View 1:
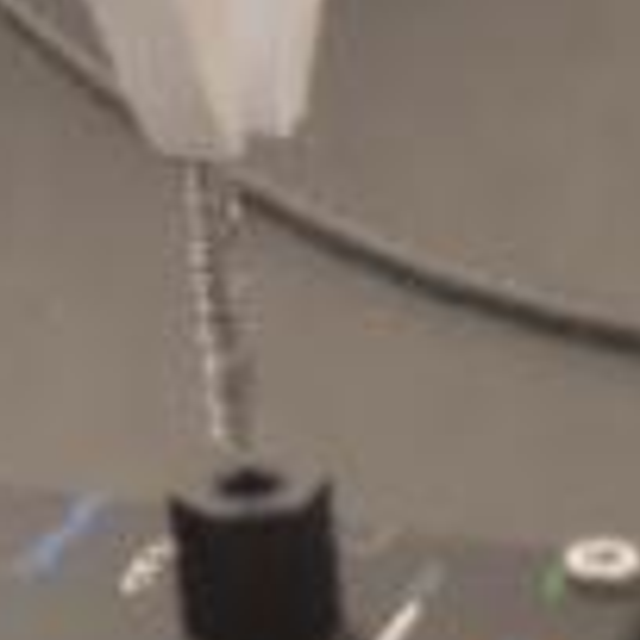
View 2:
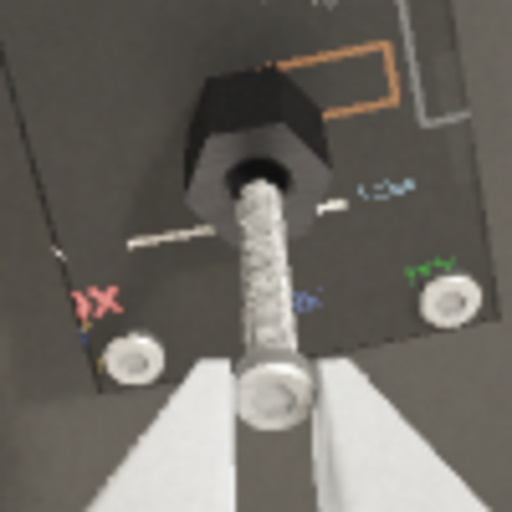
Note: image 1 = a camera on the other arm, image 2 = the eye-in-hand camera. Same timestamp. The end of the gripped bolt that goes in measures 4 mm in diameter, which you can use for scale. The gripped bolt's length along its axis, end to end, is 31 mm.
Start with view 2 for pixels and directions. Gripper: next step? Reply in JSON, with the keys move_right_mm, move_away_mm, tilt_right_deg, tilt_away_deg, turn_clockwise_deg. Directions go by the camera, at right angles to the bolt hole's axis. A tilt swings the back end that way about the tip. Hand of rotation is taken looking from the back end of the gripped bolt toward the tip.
{"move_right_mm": 0.0, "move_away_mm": 0.5, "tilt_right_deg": 0, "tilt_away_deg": 0, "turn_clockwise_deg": 0}
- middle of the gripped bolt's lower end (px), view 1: (239, 444)
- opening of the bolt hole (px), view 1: (247, 482)
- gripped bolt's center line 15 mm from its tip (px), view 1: (221, 281)
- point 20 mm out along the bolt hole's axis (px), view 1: (225, 264)
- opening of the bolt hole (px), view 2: (258, 187)
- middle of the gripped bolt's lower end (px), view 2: (259, 199)
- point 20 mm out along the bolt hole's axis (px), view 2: (266, 300)
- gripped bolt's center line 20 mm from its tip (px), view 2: (268, 318)
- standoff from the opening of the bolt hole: 3.4 mm
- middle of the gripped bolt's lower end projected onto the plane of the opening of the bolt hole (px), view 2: (258, 182)
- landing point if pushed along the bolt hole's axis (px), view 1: (242, 481)
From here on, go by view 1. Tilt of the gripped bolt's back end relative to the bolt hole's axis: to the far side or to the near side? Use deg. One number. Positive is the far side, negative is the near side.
0
